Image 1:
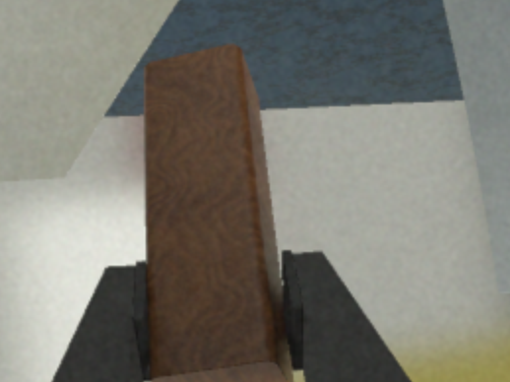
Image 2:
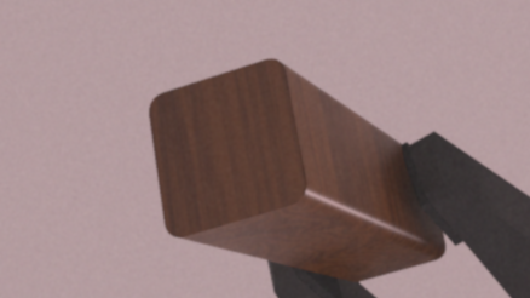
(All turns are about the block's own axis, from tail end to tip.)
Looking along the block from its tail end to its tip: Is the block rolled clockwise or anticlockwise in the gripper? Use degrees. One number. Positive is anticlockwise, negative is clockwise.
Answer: 12.9
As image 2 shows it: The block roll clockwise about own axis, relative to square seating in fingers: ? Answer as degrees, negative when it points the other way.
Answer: 12.9
